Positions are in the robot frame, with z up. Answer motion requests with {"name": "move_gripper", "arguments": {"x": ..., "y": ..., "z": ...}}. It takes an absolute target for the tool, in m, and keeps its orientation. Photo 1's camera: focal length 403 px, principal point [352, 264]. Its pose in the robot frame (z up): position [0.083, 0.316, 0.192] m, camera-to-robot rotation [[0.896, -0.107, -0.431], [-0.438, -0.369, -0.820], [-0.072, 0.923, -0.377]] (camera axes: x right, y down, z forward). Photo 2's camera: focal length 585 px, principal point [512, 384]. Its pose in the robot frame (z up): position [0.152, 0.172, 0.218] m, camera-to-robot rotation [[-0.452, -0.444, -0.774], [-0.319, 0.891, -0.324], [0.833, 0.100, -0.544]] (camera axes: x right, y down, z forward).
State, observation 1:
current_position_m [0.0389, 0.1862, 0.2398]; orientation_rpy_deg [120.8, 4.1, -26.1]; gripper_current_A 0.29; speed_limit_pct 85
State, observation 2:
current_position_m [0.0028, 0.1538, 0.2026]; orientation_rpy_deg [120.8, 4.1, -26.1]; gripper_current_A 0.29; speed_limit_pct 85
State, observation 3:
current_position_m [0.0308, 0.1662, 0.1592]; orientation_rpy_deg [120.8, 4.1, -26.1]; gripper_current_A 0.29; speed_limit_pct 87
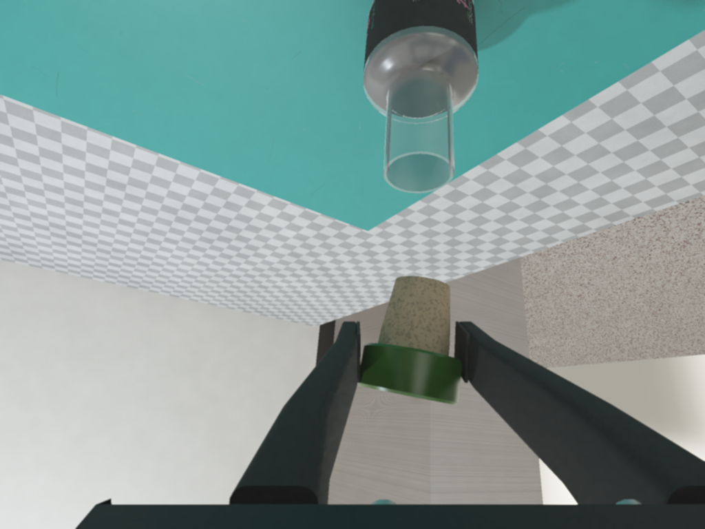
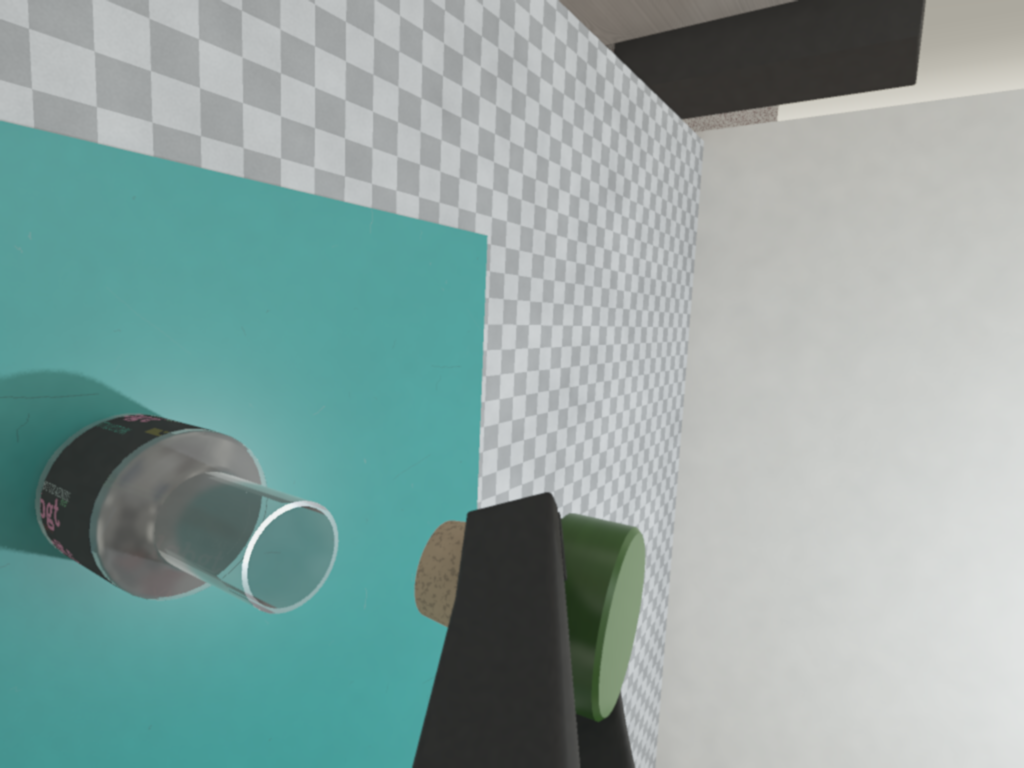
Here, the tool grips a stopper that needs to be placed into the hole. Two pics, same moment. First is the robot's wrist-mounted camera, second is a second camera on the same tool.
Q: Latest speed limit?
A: 87%

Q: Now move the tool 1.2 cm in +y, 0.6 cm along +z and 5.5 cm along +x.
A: {"name": "move_gripper", "arguments": {"x": 0.0858, "y": 0.1782, "z": 0.1652}}

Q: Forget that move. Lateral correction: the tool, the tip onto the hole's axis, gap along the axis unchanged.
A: {"name": "move_gripper", "arguments": {"x": 0.0317, "y": 0.1758, "z": 0.1592}}
